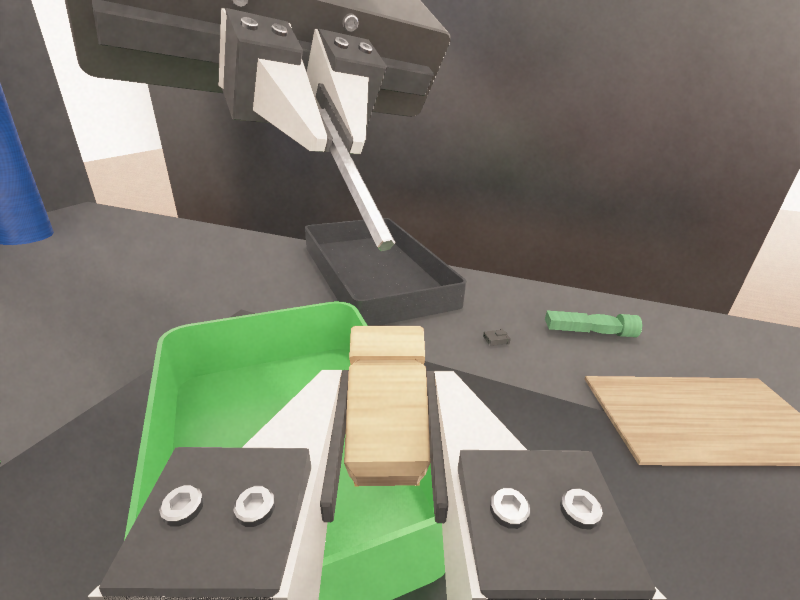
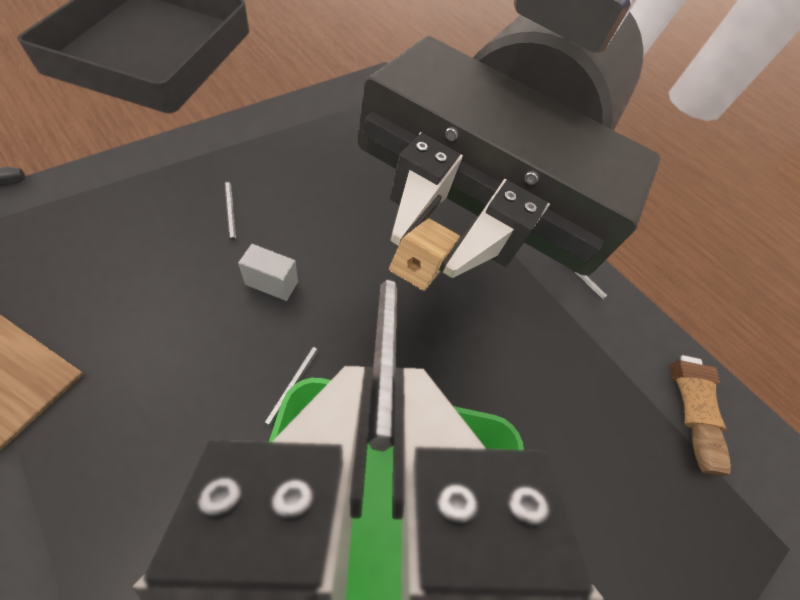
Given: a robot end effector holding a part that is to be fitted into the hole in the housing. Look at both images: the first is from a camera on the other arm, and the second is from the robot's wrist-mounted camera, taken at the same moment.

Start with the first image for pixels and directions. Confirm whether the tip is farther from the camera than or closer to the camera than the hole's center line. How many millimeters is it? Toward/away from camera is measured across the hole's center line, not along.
Closer, 2.4 mm
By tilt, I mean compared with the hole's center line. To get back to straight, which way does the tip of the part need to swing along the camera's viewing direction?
Toward the camera
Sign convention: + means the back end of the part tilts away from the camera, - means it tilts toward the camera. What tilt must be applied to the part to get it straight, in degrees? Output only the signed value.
+2
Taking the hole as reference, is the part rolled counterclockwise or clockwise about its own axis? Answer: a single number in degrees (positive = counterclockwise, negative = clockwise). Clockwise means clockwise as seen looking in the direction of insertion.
6
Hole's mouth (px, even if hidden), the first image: x=387, y=340
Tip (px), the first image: x=386, y=245
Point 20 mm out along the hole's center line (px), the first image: x=387, y=263
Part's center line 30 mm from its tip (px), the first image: x=344, y=161
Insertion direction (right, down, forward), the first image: [0.02, 0.84, -0.54]
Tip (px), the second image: x=388, y=286
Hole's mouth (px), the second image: x=413, y=264
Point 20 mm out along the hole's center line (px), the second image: x=390, y=288
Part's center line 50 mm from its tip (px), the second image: x=380, y=439
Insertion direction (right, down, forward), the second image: [0.36, -0.40, 0.84]
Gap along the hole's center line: 23.4 mm
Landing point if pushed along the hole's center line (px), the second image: x=417, y=258
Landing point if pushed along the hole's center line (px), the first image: x=386, y=335
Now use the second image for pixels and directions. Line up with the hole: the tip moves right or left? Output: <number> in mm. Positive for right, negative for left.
-1.1
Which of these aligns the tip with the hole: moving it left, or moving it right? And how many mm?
Left, 1.1 mm
